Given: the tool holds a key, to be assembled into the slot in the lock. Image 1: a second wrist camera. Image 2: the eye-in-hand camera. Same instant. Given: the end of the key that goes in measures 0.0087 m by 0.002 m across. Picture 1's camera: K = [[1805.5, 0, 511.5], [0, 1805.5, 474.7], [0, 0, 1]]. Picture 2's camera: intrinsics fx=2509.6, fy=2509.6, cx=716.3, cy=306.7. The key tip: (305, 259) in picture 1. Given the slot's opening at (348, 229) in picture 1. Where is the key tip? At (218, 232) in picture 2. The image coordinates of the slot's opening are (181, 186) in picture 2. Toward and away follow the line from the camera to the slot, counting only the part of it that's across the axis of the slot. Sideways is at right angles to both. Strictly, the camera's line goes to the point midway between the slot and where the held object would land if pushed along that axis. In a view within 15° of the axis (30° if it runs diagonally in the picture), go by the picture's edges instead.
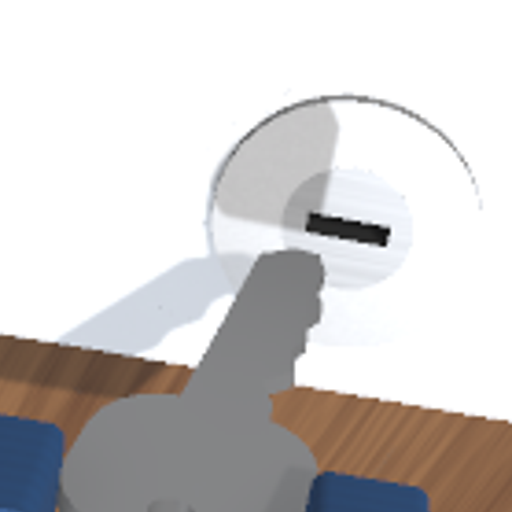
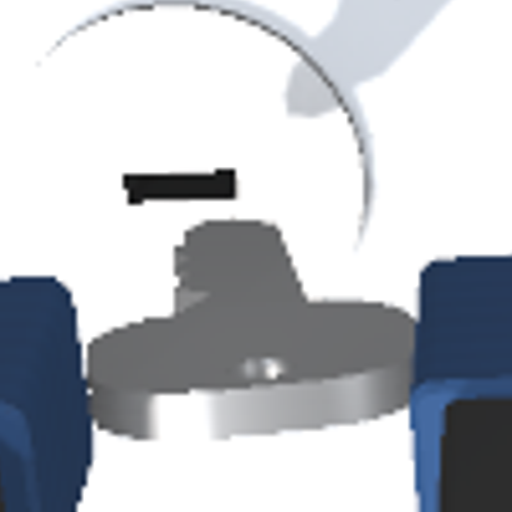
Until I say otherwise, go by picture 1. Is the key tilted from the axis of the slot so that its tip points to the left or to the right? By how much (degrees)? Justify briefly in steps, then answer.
Tip at (305, 259)
30 mm back along its center line: (226, 414)
If it were straight, that would be at (289, 404)
The difference has a component of 61.7 px to the left
At about 11.1 px/mm, that's 61.7 / 11.1 = 5.6 mm
Its back end leans asin(5.6 / 30) = 11° that way, so its tip points to the right
So: Right, 11 deg
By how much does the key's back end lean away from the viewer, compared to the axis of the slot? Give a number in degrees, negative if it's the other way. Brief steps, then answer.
Tip at (305, 259)
30 mm back along its center line: (226, 414)
If it were straight, that would be at (289, 404)
The difference has a component of 18.5 px away from the viewer
At about 9.43 px/mm, that's 18.5 / 9.43 = 2.0 mm
Its back end leans asin(2.0 / 30) = 4° that way, so its tip points toward the viewer
So: 4
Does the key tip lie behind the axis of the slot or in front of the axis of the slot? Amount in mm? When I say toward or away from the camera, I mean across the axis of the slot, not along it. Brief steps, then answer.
Picture 1: tip at (305, 259), slot at (348, 229)
Picture 2: tip at (218, 232), slot at (181, 186)
Let g be the gap along the axis, d the offset away from picture 1's camera, and s the offset to the right in picture 1
s ≈ -4.2 mm
In picture 1 it looks 3.5 mm out along the axis: 0.42 g + 0.91 d + 0.02 s = 3.5
In picture 2 it looks 2.0 mm out along the axis: 0.31 g - 0.78 d + 0.54 s = 2.0
Solving: g = 11.0 mm, d = -1.1 mm
So: In front, 1.1 mm
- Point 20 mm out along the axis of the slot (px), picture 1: (341, 314)
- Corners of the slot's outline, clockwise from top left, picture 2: (122, 175), (236, 168), (239, 198), (126, 204)
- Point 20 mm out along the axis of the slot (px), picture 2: (145, 261)
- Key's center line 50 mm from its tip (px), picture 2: (267, 403)
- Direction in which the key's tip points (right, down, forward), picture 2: [-0.24, -0.23, 0.94]
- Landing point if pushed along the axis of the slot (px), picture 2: (234, 193)
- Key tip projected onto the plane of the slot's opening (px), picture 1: (311, 215)
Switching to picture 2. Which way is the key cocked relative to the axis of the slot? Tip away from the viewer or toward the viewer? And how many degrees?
Away, 9 deg
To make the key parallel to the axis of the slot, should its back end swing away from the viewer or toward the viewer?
Away
